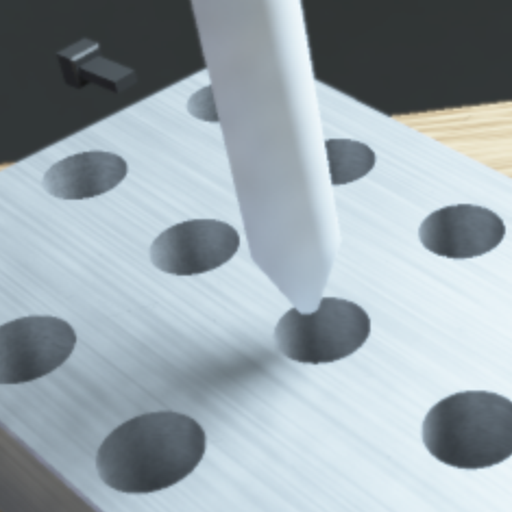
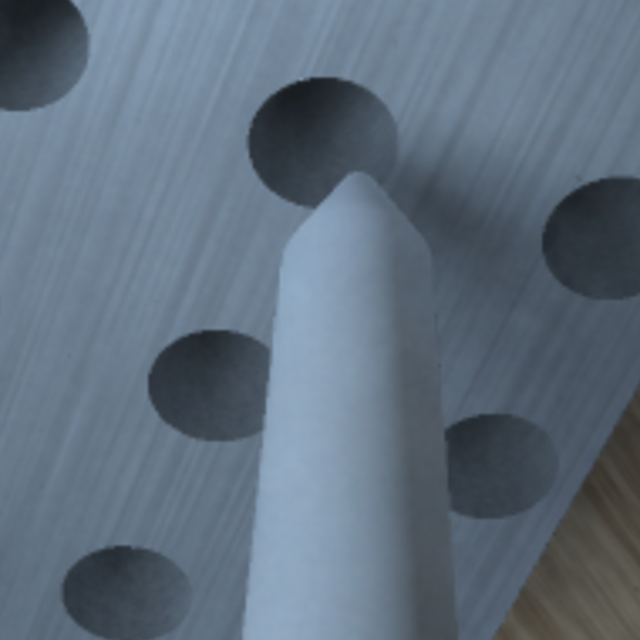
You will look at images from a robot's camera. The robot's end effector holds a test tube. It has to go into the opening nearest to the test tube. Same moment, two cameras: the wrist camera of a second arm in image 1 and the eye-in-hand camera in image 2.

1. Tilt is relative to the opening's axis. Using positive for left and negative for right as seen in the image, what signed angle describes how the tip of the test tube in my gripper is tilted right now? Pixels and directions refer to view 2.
-2°
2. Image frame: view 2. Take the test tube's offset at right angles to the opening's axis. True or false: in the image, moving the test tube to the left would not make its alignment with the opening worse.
True
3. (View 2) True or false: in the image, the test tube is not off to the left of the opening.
True
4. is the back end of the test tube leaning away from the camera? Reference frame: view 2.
yes
